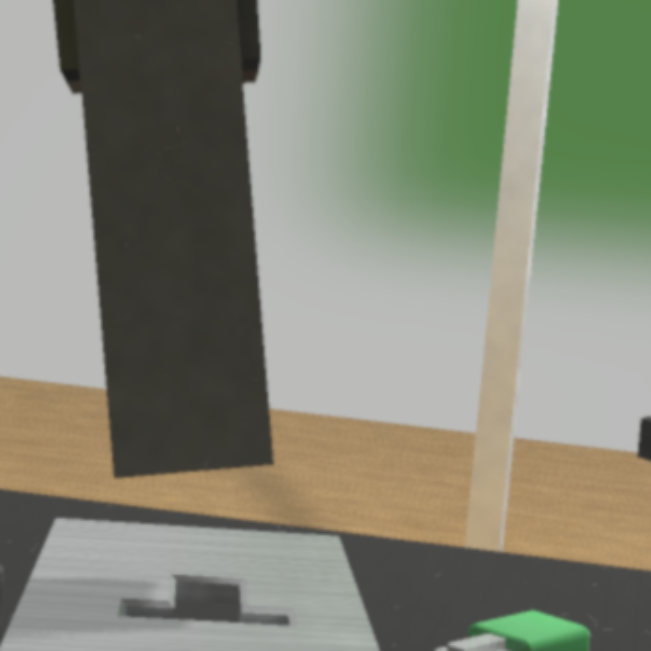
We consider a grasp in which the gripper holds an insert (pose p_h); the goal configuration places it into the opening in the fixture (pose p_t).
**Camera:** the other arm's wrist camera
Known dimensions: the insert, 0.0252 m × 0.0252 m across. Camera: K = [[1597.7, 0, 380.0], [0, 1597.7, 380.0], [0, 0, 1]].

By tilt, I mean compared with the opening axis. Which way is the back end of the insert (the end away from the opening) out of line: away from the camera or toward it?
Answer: Away from the camera
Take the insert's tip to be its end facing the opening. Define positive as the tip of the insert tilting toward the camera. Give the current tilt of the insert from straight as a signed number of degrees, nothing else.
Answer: 6
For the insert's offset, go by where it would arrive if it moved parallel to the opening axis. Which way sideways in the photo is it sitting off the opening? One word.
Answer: left
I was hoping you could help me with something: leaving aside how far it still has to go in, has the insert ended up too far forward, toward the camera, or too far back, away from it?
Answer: back
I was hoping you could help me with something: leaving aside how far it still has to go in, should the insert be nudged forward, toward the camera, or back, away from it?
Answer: forward
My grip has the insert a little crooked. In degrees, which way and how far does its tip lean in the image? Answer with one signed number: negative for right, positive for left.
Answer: -9°
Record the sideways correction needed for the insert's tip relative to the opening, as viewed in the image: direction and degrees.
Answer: Left, 9°
